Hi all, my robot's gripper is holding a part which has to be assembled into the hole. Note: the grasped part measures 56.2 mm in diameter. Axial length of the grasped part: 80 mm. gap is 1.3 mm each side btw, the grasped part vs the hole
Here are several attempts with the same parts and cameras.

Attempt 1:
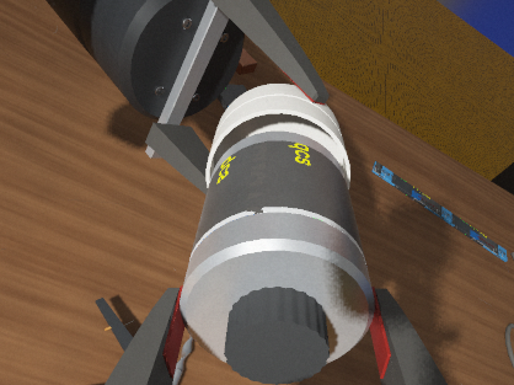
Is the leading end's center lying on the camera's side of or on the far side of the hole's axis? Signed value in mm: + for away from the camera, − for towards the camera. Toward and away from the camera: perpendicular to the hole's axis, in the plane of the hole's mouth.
0.0
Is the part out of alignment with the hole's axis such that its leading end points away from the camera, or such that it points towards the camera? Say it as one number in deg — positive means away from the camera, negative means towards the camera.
0
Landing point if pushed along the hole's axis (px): (278, 183)
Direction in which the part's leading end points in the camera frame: [0.00, -0.70, 0.71]

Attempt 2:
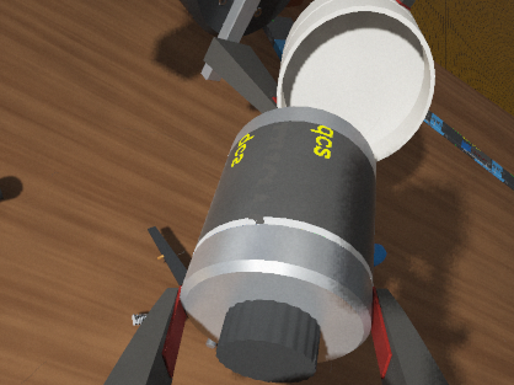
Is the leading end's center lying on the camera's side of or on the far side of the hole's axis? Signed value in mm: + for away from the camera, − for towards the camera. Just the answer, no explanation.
+13.2
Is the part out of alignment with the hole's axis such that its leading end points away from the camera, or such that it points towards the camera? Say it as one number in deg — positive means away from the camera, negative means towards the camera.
-7
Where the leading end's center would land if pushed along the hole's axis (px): (303, 134)
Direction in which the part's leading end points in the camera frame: [0.16, -0.83, 0.54]

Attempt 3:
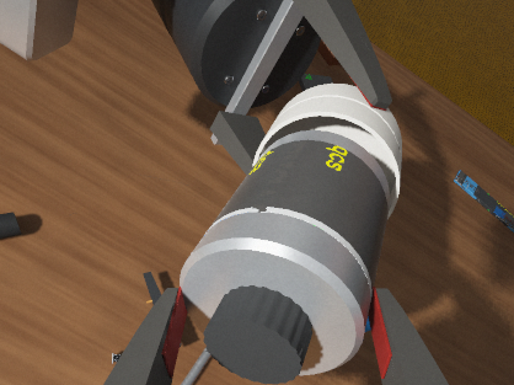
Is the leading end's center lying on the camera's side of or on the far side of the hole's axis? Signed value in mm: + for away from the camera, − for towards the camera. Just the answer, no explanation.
-0.3
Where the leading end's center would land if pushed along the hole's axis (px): (322, 187)
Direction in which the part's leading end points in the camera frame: [0.30, -0.69, 0.66]

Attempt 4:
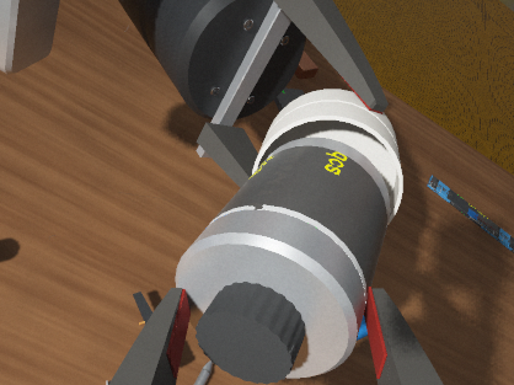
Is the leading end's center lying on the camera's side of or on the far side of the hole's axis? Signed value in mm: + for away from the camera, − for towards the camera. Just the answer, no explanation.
+2.6
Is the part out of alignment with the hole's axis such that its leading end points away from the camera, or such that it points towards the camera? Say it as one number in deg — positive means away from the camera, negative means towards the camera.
0
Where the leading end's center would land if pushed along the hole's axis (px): (321, 198)
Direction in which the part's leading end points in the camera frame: [0.33, -0.64, 0.69]

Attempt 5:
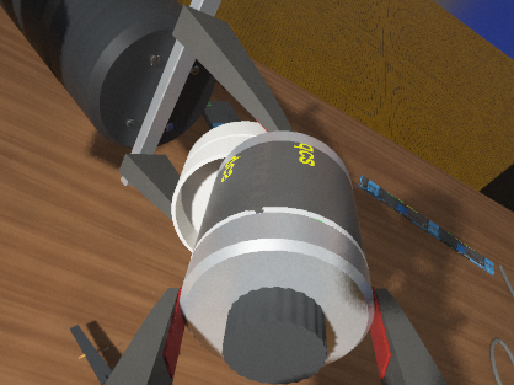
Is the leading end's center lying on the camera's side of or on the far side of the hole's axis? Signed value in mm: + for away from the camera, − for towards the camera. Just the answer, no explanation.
-13.5
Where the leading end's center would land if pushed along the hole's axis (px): (283, 196)
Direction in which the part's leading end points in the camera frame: [0.04, -0.70, 0.71]

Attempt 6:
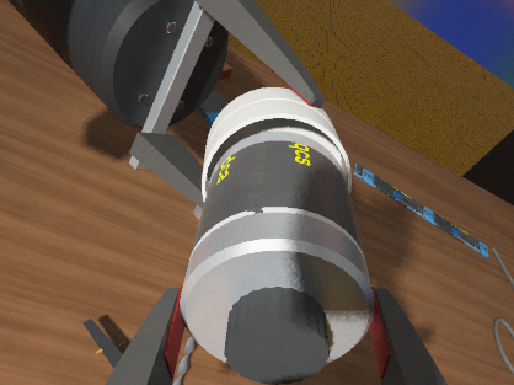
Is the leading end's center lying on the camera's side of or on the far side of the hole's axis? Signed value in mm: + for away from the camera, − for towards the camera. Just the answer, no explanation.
+1.3
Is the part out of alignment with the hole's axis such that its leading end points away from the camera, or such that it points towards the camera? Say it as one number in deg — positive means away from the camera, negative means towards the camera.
0
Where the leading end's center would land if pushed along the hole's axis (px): (277, 194)
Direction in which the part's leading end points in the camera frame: [0.00, -0.70, 0.71]

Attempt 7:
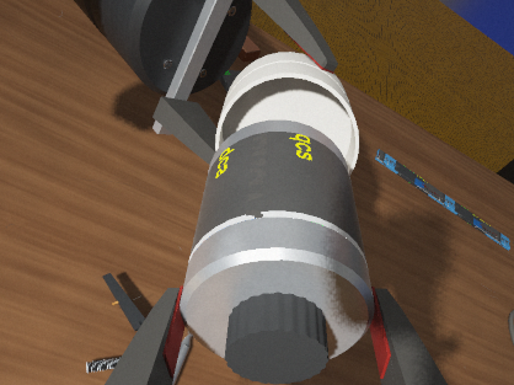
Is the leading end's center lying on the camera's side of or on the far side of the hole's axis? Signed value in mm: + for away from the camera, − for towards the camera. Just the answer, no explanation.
+4.1
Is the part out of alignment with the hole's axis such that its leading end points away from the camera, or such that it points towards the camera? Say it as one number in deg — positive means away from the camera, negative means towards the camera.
-5
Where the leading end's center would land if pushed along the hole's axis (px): (278, 161)
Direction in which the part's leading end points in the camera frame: [0.01, -0.76, 0.65]

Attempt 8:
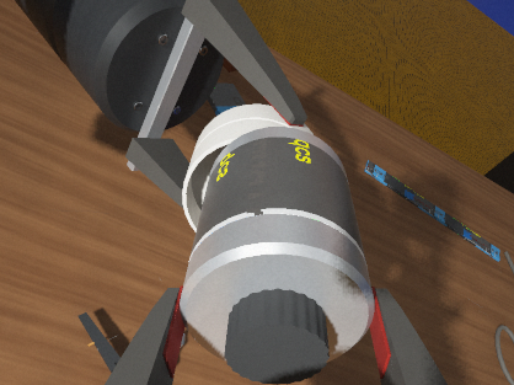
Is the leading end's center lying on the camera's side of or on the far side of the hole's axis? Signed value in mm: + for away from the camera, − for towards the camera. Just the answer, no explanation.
-8.9
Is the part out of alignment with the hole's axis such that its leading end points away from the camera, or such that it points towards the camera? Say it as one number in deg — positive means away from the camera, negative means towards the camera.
0
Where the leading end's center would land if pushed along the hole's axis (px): (278, 189)
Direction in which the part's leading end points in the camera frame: [0.00, -0.73, 0.69]
